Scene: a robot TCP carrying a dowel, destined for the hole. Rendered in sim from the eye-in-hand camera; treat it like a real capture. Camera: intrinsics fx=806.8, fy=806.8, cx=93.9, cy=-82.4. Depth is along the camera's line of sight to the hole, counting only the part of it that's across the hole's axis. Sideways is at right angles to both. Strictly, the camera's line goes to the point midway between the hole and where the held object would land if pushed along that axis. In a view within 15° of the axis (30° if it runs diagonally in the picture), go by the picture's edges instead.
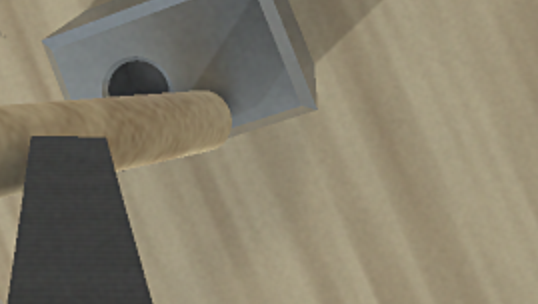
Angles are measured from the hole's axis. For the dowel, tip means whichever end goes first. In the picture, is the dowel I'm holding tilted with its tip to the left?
No
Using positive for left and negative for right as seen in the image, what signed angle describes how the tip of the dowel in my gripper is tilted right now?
-21°
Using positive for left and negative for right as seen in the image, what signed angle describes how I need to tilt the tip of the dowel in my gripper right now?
21°
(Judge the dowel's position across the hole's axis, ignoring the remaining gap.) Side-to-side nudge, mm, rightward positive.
-9.7 mm
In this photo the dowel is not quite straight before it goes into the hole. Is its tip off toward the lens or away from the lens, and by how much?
Away from the lens, 3°
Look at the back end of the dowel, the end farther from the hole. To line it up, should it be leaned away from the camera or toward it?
Away
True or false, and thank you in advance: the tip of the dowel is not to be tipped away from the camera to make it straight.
True
